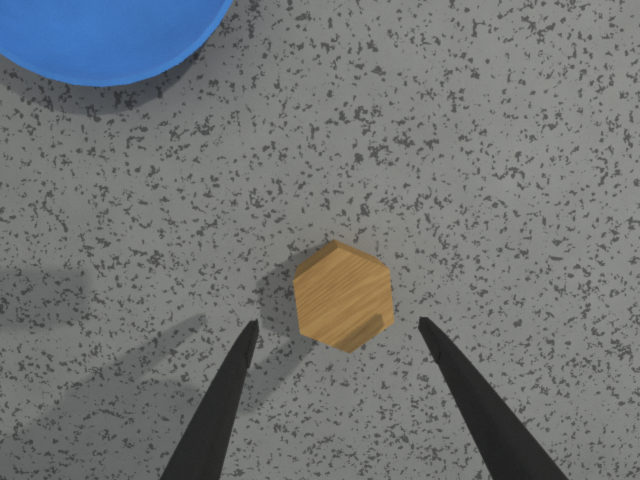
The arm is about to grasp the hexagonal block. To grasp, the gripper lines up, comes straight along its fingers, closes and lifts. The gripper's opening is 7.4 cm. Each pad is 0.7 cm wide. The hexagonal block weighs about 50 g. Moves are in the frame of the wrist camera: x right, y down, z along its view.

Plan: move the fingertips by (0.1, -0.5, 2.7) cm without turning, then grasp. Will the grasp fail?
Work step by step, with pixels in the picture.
Open fingertips: (271, 301) and (403, 298)
Their height above the table: 2.9 cm
Way in: clear.
The fingers overlap it by 0.8 cm from their tips.
Width at the pads: 5.1 cm
Once gripped, the pads press on it about 5° from head-on.
Weight: about 50 g
Center of mass: (341, 291)
The pads can hold that.
Answer: No.
